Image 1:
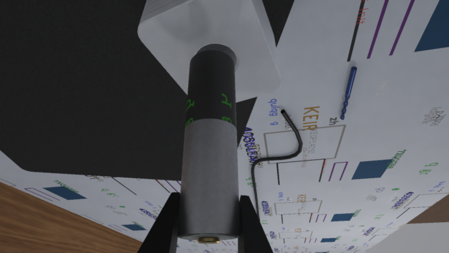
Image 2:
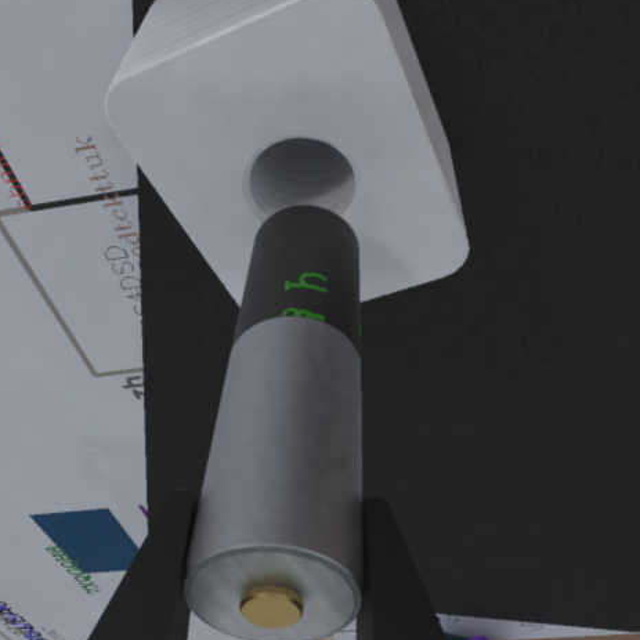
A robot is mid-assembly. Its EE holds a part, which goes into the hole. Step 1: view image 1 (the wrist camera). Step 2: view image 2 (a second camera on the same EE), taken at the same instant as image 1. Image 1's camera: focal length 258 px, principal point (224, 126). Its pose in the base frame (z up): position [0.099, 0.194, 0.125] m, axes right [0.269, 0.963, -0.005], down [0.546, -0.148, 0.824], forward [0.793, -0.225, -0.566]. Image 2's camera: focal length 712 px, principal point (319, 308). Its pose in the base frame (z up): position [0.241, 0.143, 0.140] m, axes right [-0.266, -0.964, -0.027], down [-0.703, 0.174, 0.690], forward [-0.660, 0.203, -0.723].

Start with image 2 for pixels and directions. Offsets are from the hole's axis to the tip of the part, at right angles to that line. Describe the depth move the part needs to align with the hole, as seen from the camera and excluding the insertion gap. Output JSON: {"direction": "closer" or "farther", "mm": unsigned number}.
{"direction": "closer", "mm": 6}

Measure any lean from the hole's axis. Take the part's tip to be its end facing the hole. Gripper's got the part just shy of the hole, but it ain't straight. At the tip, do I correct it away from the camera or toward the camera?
Toward

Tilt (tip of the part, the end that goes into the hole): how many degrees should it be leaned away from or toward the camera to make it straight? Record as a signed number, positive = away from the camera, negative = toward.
-6.3°

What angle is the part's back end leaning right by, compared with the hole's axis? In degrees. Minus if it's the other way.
-1.1

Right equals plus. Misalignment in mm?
2 mm

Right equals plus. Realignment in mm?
-2 mm
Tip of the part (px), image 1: (212, 65)
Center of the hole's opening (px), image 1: (215, 62)
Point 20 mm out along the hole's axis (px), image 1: (214, 96)
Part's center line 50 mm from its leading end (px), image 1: (209, 186)
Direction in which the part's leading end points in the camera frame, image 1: [-0.01, -0.88, 0.47]
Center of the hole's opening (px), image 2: (302, 188)
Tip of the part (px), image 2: (306, 250)
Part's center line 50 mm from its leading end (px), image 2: (283, 481)
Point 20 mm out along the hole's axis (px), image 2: (296, 261)
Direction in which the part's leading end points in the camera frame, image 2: [0.04, -0.61, 0.79]
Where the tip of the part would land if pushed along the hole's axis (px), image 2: (308, 219)
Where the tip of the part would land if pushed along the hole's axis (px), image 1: (212, 51)

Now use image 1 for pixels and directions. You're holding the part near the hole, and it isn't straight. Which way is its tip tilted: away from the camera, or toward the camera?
toward
